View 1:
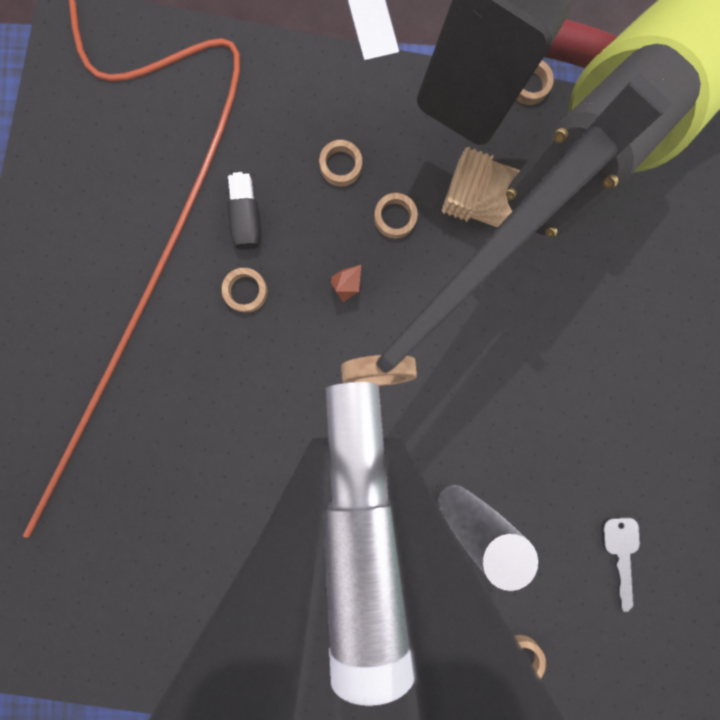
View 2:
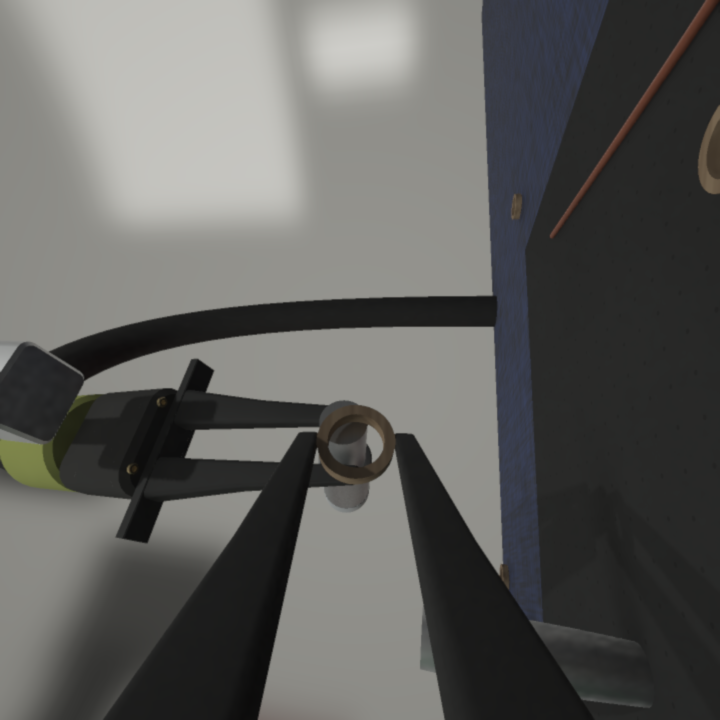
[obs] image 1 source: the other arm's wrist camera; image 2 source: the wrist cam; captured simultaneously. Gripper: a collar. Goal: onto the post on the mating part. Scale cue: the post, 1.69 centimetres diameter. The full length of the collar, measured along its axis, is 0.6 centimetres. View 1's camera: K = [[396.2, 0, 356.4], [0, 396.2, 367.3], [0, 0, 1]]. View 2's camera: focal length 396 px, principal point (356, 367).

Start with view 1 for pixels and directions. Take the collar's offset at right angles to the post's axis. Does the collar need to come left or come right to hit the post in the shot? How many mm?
Left, 9.1 mm
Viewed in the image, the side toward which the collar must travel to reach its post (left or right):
Left
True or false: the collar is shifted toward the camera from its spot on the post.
False
